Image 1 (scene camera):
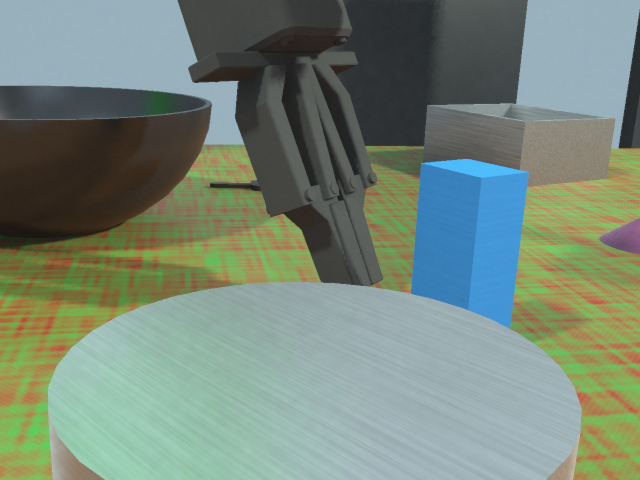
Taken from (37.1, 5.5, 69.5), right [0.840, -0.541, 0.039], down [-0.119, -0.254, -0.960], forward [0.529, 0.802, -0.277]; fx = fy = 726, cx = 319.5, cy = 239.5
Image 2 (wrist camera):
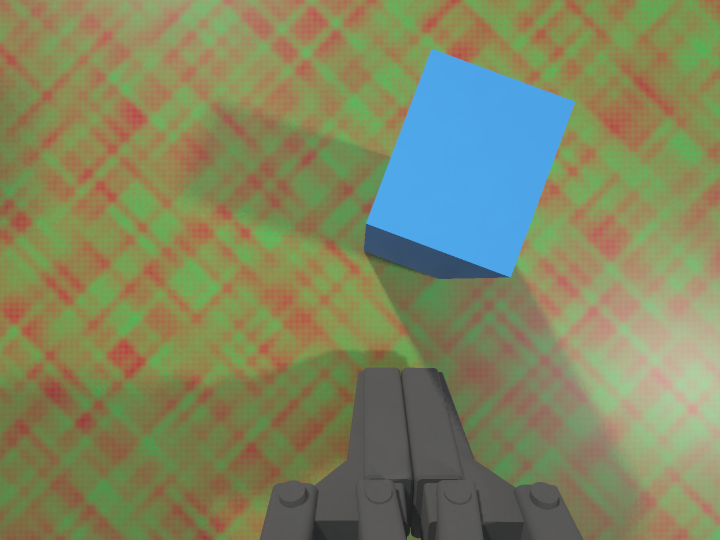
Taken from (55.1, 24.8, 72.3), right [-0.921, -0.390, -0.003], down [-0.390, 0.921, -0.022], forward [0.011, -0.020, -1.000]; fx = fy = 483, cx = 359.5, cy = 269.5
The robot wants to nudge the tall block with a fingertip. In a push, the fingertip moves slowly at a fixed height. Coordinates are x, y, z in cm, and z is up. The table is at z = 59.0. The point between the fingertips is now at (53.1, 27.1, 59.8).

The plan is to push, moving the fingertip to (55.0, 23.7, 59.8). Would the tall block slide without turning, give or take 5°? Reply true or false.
false
